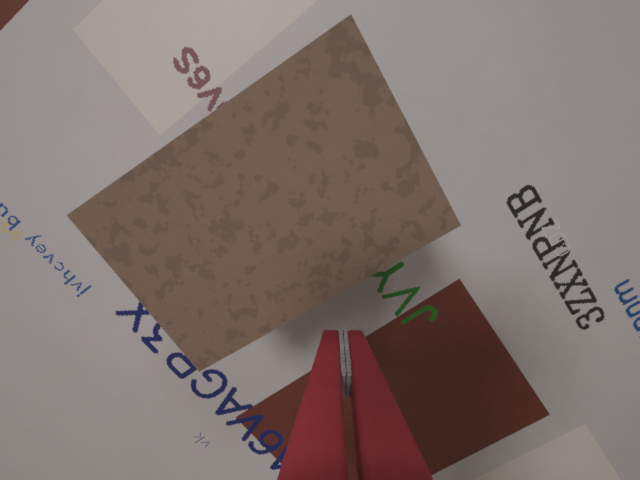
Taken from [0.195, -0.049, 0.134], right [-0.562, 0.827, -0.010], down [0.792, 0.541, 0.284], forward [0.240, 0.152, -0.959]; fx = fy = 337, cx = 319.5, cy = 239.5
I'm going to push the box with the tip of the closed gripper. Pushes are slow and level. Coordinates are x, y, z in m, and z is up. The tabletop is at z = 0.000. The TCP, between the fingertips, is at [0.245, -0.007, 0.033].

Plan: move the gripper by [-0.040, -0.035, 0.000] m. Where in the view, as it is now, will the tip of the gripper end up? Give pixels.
[324, 183]

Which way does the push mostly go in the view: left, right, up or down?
up

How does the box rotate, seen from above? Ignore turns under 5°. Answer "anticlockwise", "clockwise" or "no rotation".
anticlockwise
